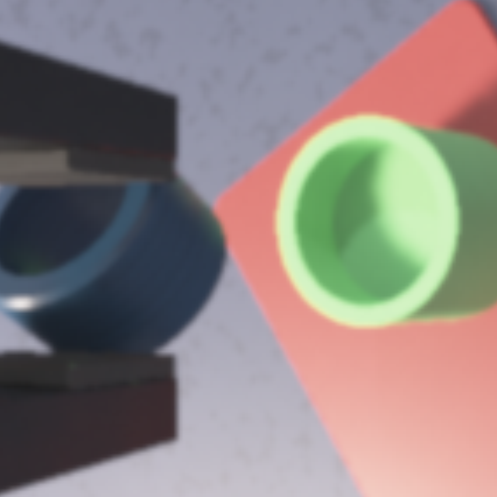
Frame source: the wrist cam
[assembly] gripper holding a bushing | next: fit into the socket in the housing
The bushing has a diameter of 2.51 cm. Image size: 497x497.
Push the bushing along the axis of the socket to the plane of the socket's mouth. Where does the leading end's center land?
(335,278)
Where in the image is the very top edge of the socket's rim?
(366,136)
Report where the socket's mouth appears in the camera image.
(364,221)
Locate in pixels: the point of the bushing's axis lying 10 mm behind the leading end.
(85,234)
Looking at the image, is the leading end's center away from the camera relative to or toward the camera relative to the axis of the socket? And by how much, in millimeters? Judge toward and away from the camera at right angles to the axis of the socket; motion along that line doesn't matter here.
Away, 5 mm
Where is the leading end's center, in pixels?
(136,281)
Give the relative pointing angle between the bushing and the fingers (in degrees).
34 degrees
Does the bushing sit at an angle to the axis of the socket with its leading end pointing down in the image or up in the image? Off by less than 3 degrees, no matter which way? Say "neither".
Down
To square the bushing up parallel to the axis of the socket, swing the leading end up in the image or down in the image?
Up
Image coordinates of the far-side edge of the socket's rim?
(294,220)
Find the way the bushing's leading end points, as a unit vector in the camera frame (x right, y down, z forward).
[0.34, 0.55, 0.77]
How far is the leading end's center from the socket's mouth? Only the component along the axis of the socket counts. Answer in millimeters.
43 mm
